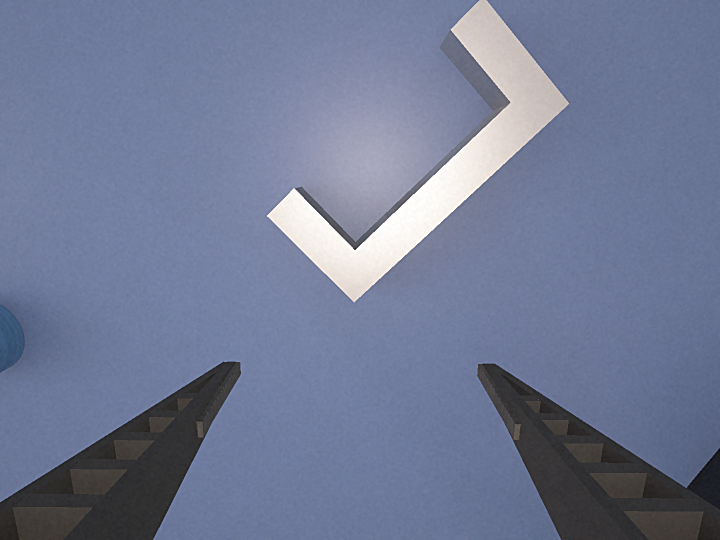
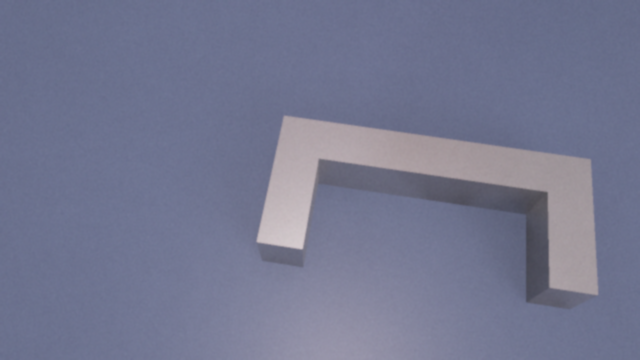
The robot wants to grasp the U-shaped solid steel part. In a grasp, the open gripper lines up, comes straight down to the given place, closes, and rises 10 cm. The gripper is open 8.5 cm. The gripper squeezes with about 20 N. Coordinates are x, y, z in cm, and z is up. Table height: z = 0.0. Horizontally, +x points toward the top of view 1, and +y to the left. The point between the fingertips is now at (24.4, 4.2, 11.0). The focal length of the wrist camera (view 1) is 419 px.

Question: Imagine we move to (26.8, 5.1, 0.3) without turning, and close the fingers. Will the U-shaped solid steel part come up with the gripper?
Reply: No.

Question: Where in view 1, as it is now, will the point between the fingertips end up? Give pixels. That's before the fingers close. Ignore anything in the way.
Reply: (345, 250)
